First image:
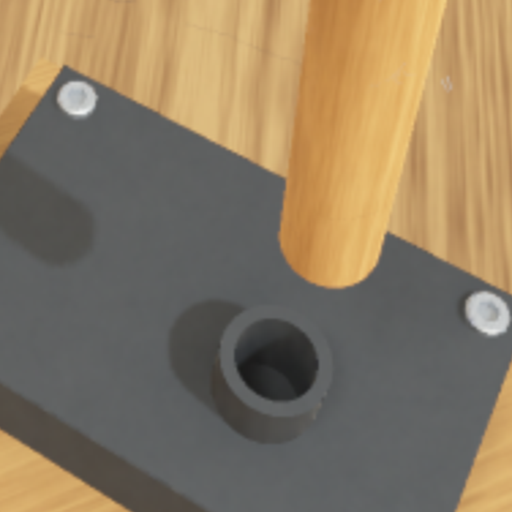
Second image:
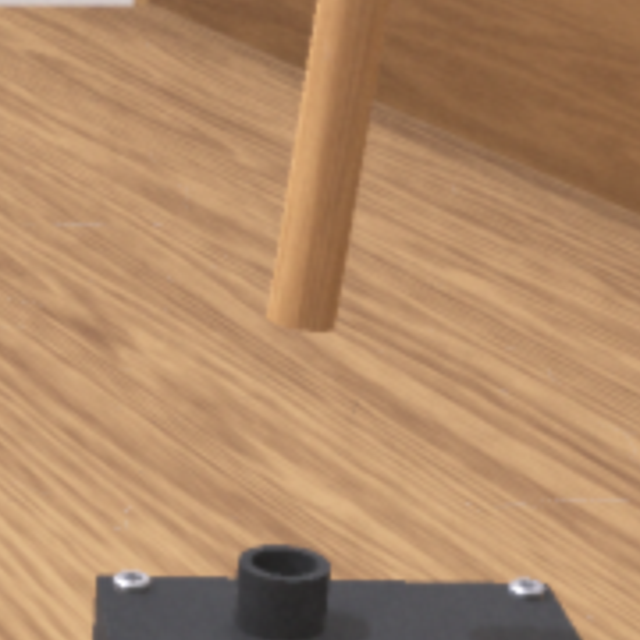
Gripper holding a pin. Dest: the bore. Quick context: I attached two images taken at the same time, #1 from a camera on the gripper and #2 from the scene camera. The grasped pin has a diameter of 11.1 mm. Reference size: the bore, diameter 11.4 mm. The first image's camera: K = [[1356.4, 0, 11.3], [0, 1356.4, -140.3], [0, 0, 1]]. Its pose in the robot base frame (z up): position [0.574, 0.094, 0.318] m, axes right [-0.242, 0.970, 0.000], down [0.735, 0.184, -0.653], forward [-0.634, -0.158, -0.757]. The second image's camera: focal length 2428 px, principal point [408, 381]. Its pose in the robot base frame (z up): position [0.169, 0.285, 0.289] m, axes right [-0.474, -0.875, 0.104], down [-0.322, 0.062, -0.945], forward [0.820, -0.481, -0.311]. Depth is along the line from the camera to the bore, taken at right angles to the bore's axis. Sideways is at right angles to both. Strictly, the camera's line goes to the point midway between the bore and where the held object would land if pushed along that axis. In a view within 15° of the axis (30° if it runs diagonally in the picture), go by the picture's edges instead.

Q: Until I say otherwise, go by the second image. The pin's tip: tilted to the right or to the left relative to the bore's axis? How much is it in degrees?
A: 3.8° left

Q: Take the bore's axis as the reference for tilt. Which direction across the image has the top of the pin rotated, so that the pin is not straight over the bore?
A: Right

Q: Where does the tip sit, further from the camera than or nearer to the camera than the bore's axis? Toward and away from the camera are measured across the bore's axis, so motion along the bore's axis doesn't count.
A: Further

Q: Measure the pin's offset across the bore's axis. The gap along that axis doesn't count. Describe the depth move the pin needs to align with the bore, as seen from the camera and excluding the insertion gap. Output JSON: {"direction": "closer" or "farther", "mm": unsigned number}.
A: {"direction": "closer", "mm": 1.7}
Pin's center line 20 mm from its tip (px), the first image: [346, 154]
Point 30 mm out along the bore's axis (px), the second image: [301, 392]
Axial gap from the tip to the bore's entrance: 41.2 mm
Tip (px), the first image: [329, 240]
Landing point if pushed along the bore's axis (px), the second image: [278, 557]

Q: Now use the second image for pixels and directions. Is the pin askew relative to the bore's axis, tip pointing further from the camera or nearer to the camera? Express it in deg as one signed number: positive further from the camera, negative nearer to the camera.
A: -3.8

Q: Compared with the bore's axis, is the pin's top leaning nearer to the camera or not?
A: No
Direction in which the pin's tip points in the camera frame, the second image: [-0.17, 0.96, 0.24]
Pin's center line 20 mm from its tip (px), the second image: [320, 202]
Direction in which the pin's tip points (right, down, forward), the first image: [0.09, 0.65, 0.76]
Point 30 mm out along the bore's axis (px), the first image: [313, 265]
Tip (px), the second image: [301, 322]
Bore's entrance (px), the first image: [276, 359]
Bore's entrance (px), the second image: [284, 562]
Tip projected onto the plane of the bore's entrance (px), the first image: [275, 374]
